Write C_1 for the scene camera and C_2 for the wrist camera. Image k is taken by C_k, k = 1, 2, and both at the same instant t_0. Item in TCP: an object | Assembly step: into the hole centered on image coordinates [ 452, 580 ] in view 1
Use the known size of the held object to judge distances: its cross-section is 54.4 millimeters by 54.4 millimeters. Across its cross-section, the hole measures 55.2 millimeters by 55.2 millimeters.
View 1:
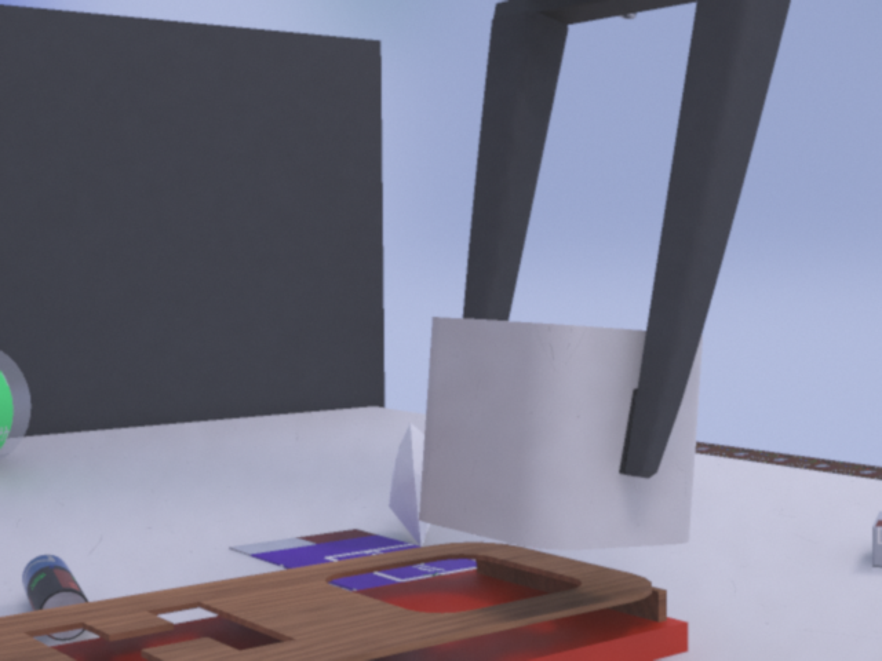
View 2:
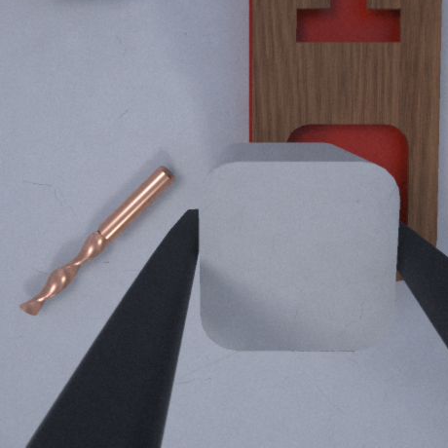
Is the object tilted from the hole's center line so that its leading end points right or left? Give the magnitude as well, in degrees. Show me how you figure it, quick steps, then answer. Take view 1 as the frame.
Leading end at (552, 529)
50 mm back along its center line: (566, 332)
If it were straight, that would be at (551, 332)
The difference has a component of 14.6 px right
At about 3.99 px/mm, that's 14.6 / 3.99 = 3.7 mm
Its rear end leans asin(3.7 / 50) = 4° that way, so its leading end points left
Answer: left, 4°
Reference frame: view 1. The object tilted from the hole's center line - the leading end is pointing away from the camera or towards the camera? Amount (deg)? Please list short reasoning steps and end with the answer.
If it were straight, the object would be seen about 79° from end-on
It's seen about 82° from end-on
Its rear end leans 82 - 79 = 3° away from the camera, so its leading end points towards the camera
Answer: towards, 3°
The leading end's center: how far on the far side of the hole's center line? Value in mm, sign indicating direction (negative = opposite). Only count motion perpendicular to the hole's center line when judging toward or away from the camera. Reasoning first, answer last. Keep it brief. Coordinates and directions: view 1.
View 1: leading end at (552, 529), hole at (452, 580)
View 2: leading end at (280, 209), hole at (347, 186)
Let g be the gap along the axis, d the offset away from view 1's camera, and s the offset to the right in view 1
s ≈ 26.1 mm
In view 1 it looks 12.6 mm out along the axis: 0.97 g + 0.23 d - 0.01 s = 12.6
In view 2 it looks -20.0 mm out along the axis: 0.28 g + 0.92 d - 0.28 s = -20.0
Solving: g = 17.8 mm, d = -19.2 mm
Answer: -19.2
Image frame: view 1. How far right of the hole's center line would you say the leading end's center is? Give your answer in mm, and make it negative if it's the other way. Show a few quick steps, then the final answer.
Leading end at (552, 529), hole at (452, 580)
Gap along the axis ≈ 17.6 mm
Pushed straight in, it lands at (553, 598)
Its miss has a component of 100.3 px right
Scale that way ≈ 3.85 px/mm
Offset = 100.3 / 3.85 = 26.1 mm
Answer: 26.1
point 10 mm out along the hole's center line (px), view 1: (452, 543)
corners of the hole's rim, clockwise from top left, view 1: (309, 577), (468, 550), (599, 583), (433, 617)
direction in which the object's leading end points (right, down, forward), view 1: [-0.07, 1.00, 0.00]
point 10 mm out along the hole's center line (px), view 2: (353, 188)
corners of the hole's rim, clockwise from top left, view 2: (285, 124), (409, 124), (407, 247), (285, 247)
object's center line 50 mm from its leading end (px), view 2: (297, 257)
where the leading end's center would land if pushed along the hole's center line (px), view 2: (276, 203)
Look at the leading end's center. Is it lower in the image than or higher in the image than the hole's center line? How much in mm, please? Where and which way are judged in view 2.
lower, 7.6 mm
